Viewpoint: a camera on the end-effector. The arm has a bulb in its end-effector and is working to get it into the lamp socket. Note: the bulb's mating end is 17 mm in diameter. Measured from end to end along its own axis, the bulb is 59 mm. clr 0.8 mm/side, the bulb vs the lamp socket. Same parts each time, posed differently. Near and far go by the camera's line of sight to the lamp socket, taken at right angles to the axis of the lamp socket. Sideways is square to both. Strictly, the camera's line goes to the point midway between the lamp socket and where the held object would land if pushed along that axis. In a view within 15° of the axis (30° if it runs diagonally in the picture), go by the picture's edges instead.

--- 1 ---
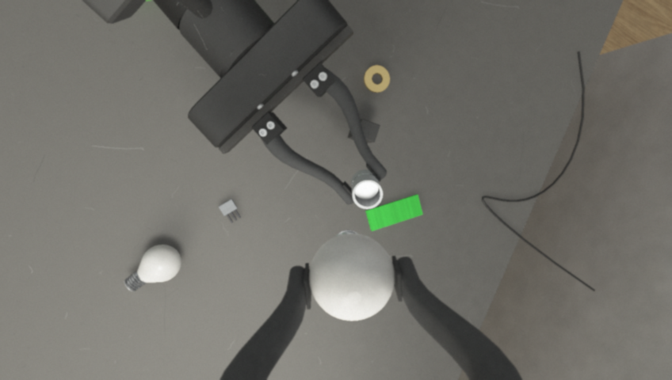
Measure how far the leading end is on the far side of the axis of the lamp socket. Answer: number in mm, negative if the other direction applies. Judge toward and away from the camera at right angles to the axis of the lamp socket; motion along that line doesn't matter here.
+4.1

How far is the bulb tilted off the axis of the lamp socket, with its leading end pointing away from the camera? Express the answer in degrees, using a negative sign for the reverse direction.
+3.1

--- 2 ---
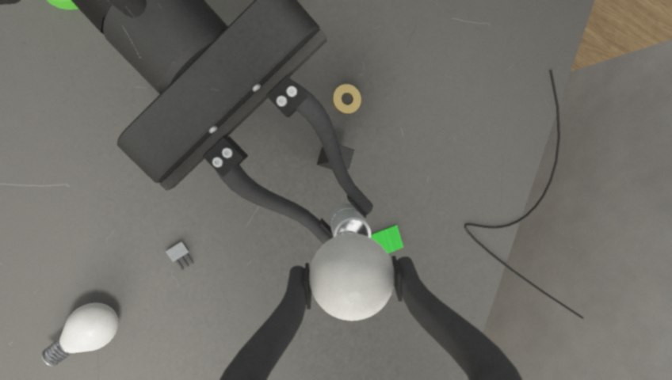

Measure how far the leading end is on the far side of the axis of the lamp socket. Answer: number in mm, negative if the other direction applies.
+0.1

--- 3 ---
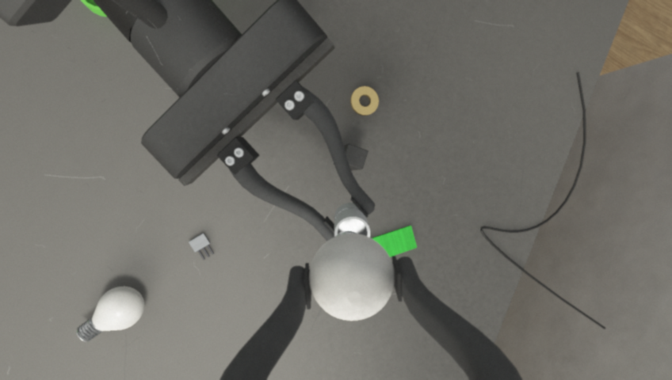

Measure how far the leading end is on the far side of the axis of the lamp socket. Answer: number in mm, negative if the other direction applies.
-2.0

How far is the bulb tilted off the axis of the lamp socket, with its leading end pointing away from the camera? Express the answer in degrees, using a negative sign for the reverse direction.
0.0

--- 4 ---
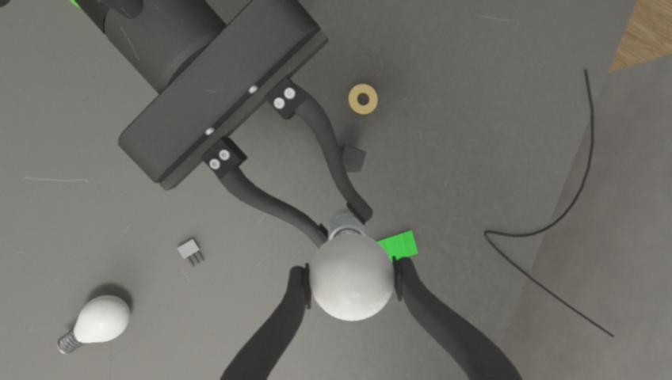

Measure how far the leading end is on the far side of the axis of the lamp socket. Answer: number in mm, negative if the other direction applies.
0.0

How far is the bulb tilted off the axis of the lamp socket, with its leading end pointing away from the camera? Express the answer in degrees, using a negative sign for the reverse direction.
0.0

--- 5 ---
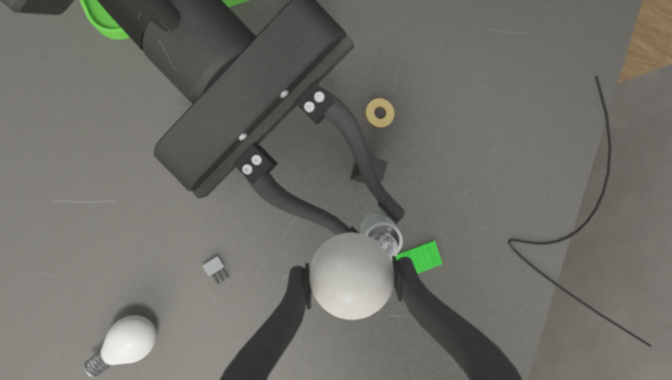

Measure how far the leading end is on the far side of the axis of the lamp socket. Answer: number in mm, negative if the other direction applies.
+1.6

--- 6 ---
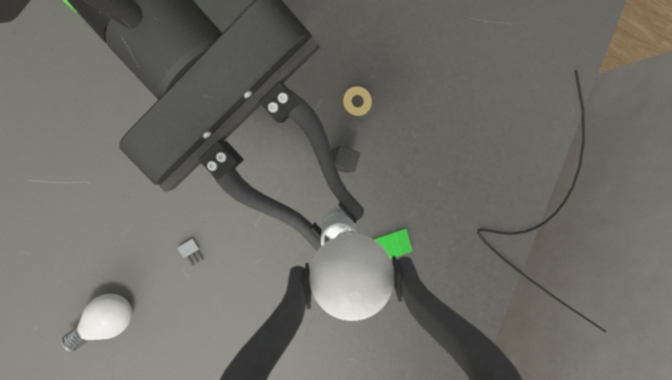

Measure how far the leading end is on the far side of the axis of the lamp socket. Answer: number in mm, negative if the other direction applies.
-2.0

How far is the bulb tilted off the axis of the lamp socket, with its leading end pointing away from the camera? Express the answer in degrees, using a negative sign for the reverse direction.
0.0

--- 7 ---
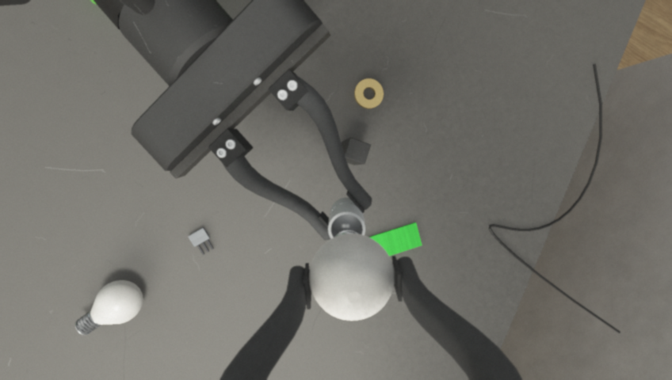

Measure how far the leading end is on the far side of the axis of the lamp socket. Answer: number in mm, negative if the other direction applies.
+4.2

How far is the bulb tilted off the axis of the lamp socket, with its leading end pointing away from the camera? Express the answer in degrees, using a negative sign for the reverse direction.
+0.3
